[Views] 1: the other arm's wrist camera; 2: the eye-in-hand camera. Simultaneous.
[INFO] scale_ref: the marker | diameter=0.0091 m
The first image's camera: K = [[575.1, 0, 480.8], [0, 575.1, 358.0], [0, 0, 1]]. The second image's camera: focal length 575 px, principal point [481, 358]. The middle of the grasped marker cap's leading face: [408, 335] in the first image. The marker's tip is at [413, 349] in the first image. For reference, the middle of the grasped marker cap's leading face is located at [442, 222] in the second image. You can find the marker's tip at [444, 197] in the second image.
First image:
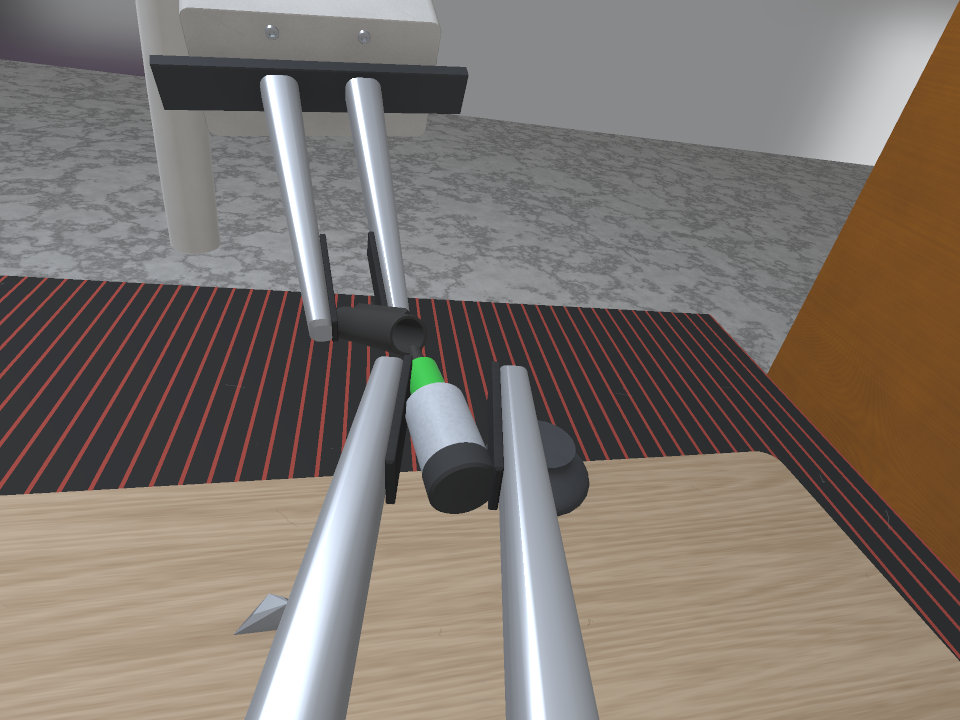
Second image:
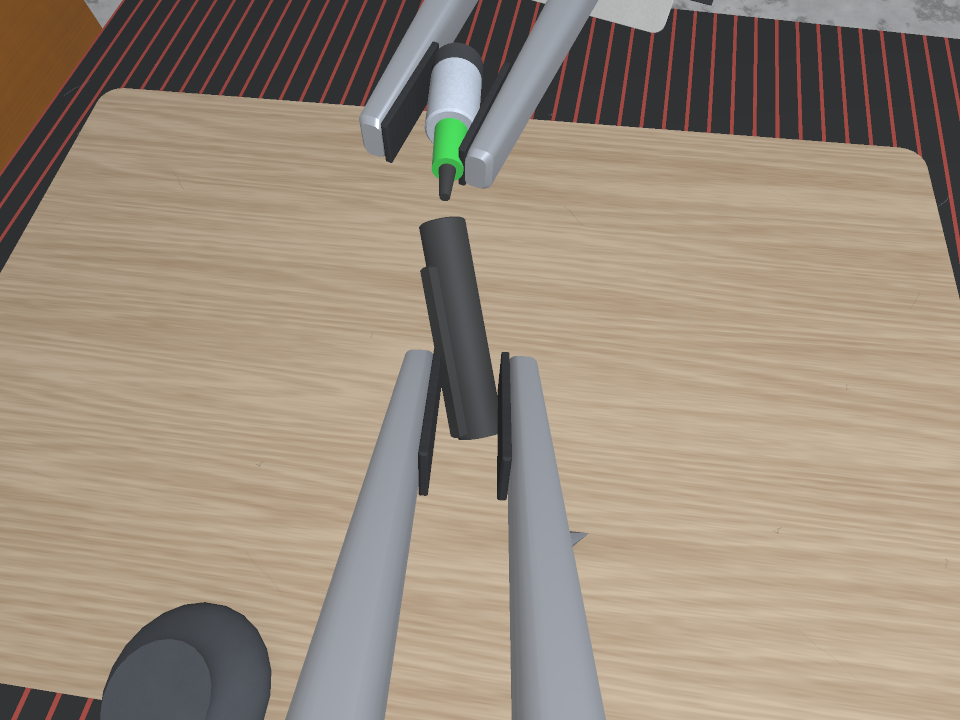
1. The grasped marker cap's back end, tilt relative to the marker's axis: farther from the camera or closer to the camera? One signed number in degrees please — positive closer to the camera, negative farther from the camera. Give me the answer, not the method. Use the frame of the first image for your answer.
-23
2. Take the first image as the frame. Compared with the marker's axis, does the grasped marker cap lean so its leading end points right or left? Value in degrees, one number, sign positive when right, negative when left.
21
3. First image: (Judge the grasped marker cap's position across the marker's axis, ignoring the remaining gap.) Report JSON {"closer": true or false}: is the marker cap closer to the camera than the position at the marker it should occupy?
{"closer": false}
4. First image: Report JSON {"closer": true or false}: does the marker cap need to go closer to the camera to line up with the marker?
{"closer": true}
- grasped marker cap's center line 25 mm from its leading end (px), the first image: [375, 328]
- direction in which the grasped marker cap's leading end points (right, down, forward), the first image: [0.52, 0.12, -0.84]
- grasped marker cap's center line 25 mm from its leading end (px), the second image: [460, 322]
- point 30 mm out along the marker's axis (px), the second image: [434, 299]
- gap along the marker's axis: 0.74 cm
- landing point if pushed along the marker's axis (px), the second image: [444, 199]
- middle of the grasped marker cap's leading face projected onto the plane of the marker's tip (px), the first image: [414, 351]
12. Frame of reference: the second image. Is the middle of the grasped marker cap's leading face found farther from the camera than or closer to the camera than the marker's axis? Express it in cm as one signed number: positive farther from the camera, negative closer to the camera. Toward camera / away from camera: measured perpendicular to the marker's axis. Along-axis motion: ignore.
0.07
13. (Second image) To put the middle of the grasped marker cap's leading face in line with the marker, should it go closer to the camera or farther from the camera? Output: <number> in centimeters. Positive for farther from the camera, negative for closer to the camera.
-0.07
